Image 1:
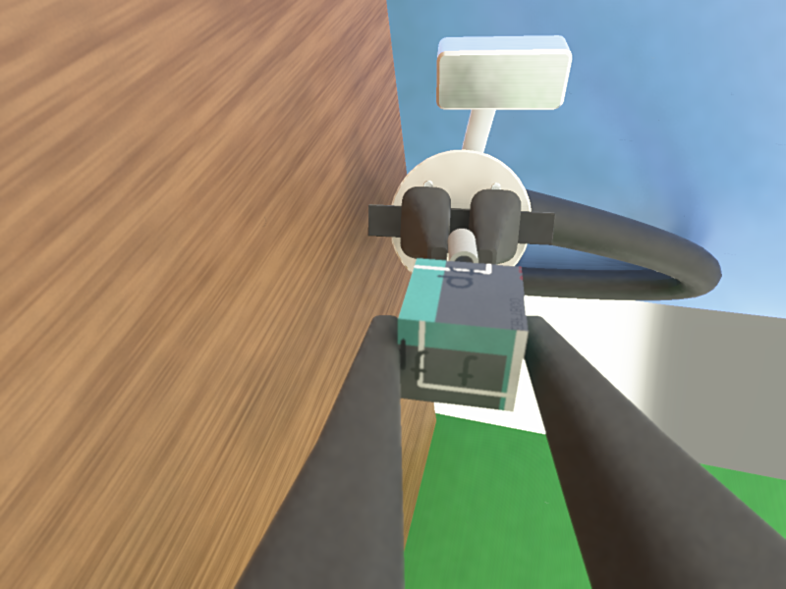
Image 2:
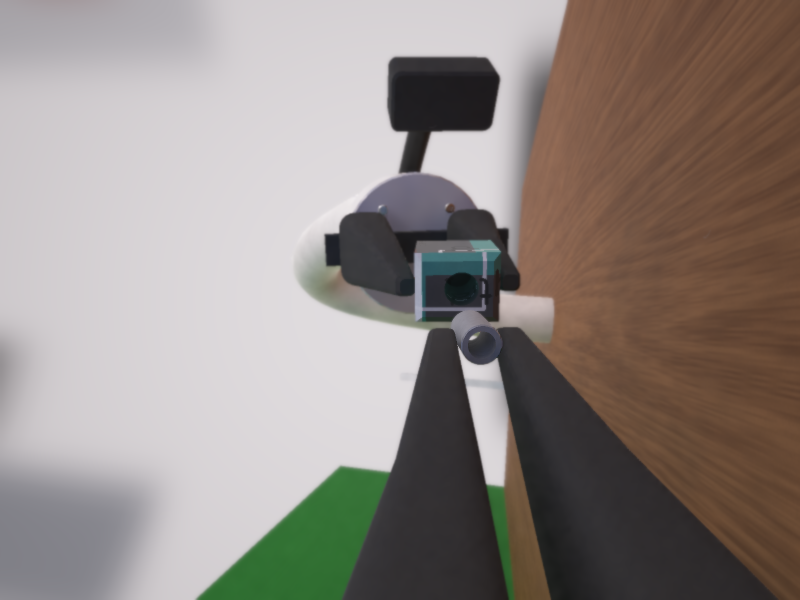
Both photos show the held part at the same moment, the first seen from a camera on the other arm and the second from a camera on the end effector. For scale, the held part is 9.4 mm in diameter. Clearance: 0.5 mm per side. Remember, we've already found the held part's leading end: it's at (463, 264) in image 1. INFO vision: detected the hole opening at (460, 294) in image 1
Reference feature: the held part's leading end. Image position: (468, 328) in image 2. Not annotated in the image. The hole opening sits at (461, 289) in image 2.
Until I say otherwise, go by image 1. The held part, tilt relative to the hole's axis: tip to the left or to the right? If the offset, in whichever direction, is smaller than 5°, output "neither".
Right
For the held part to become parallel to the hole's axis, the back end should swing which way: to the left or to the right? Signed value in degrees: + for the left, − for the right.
-6
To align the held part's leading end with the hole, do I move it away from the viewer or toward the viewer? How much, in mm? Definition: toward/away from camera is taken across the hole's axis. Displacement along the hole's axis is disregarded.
Toward, 4.2 mm
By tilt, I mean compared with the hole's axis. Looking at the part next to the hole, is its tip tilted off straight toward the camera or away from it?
Its tip is tilted off away from the camera.
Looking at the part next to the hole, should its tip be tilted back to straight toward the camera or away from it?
Its tip should be tilted back toward the camera.
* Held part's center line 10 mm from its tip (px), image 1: (462, 248)
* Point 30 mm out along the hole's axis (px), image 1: (466, 247)
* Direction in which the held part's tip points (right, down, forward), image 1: [-0.07, 0.56, -0.83]
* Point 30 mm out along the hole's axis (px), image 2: (468, 316)
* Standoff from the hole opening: 26.3 mm
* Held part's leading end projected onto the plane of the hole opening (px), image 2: (462, 302)
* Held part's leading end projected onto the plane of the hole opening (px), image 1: (458, 307)
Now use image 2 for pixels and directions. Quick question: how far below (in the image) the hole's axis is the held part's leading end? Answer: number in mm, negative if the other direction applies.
4.2
